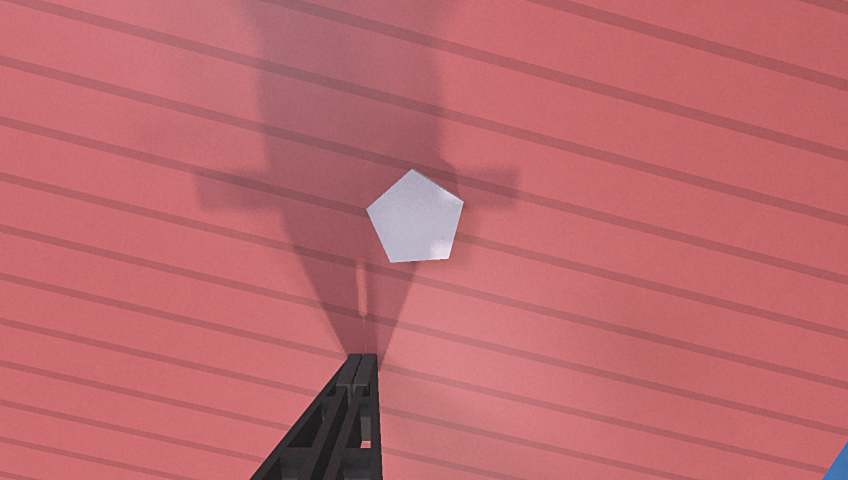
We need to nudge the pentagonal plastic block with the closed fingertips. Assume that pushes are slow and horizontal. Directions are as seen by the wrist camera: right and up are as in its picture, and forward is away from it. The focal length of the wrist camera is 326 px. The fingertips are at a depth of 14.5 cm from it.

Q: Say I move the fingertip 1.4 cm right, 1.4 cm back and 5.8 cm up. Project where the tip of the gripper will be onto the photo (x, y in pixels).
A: [392, 239]

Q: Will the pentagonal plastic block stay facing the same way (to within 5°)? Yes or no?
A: No

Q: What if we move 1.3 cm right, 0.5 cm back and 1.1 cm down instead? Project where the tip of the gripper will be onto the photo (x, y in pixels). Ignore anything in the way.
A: [391, 400]
